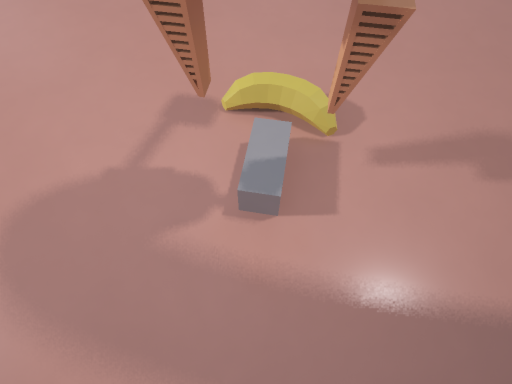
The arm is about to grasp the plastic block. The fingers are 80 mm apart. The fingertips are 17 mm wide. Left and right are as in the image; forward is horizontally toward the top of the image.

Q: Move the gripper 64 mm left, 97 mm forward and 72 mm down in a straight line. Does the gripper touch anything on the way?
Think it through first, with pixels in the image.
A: Path of the gripper's tip: (267, 96) to (199, 86)
Height above the table: 85 mm to 13 mm
After 111 mm, a finger hits the banana at (251, 87).
Answer: Yes
